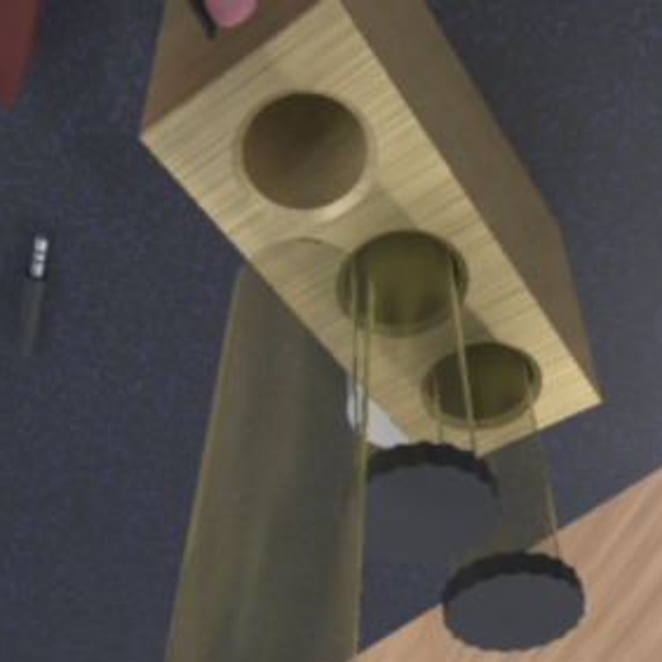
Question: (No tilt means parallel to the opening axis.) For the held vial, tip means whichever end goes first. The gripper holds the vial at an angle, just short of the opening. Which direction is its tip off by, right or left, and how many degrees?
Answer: Right, 3.7 degrees
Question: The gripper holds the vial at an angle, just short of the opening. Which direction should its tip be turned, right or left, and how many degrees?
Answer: Left, 3.7 degrees
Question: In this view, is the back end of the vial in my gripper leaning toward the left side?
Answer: Yes
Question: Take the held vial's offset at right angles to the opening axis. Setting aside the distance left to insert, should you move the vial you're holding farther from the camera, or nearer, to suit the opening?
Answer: Farther
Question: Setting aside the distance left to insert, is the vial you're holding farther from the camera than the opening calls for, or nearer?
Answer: Nearer
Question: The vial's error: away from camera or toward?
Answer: Toward the camera.
